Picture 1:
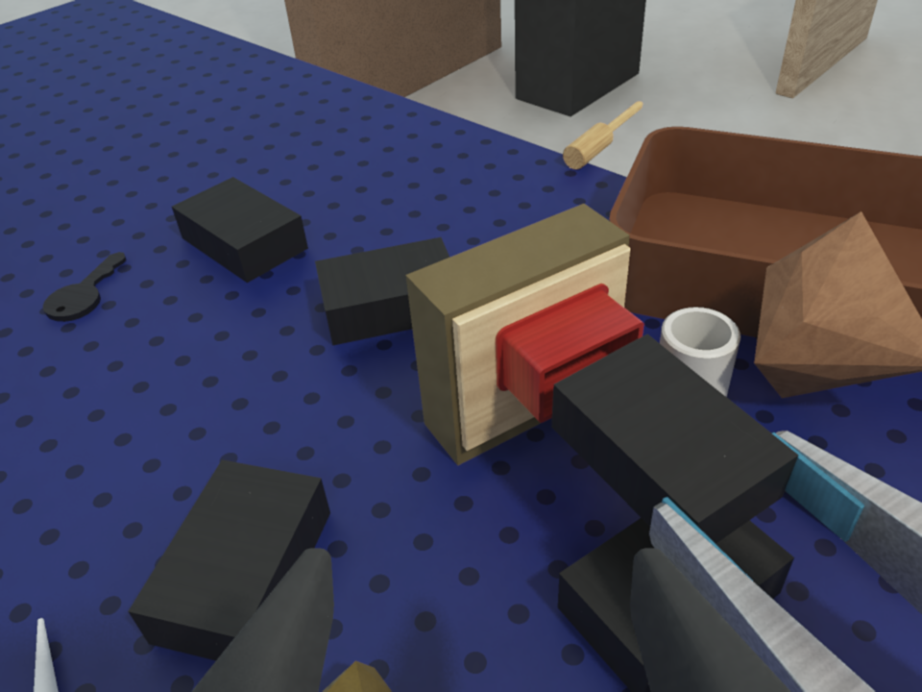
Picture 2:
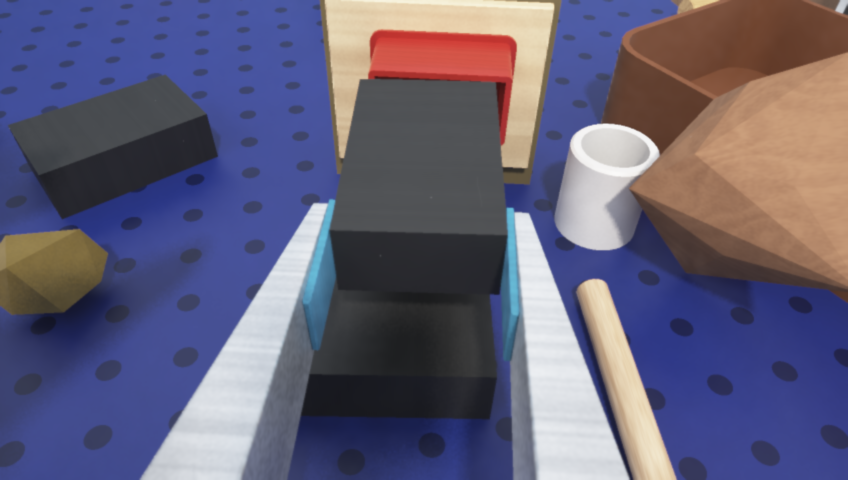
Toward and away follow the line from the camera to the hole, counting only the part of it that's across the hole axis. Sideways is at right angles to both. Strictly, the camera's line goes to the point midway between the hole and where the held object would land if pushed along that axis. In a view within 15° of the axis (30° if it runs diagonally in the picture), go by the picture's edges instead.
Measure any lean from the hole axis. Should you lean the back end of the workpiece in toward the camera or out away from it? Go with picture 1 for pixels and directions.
toward
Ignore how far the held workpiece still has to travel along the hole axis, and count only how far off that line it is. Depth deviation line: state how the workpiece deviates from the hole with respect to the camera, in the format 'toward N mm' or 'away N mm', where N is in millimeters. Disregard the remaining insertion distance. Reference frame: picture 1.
toward 4.9 mm
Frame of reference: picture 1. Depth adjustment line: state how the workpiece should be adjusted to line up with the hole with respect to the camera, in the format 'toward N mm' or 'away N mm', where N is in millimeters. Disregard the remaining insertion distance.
away 4.9 mm
